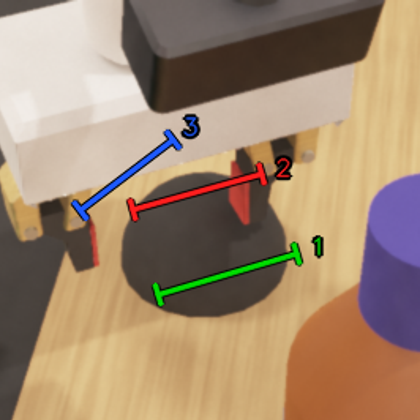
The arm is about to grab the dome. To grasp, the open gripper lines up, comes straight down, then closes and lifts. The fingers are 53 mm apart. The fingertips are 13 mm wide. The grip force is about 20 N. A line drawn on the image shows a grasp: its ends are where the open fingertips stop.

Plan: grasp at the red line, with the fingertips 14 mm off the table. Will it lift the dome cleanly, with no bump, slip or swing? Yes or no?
No
